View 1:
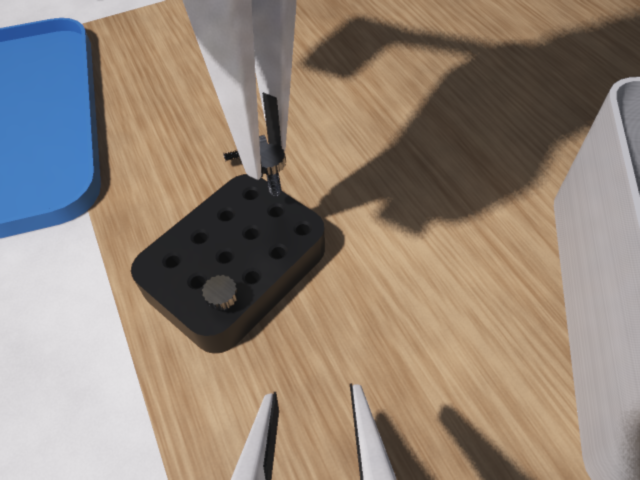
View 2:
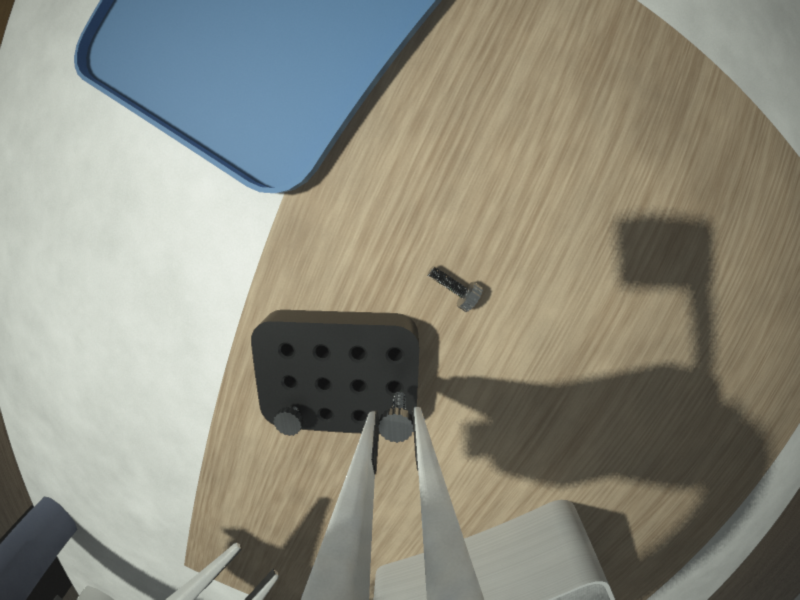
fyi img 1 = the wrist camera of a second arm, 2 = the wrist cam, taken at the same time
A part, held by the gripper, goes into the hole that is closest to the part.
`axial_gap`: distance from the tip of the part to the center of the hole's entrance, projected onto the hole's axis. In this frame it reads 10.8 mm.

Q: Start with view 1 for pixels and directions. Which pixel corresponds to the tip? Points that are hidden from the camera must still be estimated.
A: (275, 191)

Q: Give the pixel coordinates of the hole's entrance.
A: (276, 210)

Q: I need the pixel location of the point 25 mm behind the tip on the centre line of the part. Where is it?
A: (269, 155)

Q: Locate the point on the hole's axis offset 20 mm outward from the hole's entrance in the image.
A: (271, 183)

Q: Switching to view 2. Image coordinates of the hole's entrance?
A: (394, 388)

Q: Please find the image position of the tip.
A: (399, 397)

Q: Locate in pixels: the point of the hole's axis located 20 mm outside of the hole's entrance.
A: (392, 410)

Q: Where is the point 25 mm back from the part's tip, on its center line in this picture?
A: (395, 428)

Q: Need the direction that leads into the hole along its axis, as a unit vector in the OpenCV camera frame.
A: [0.02, -0.28, 0.96]

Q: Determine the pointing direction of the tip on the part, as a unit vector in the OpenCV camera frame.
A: [0.06, -0.29, 0.96]

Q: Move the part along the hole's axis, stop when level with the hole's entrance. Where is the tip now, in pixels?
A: (400, 386)

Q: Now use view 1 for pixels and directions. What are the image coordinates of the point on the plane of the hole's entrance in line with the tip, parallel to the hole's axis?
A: (277, 205)

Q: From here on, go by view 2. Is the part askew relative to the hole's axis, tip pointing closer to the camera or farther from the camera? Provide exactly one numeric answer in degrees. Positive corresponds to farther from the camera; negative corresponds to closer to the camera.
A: -1

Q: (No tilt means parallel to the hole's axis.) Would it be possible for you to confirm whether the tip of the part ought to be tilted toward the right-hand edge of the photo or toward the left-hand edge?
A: It ought to be tilted toward the left-hand edge.

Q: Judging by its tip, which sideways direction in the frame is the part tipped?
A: Right

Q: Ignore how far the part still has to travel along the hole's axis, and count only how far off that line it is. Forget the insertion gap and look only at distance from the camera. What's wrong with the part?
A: Too close to the camera.

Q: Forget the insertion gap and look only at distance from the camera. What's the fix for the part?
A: Move it away from the camera.

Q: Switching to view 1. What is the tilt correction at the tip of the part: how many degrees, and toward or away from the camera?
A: 2° toward the camera
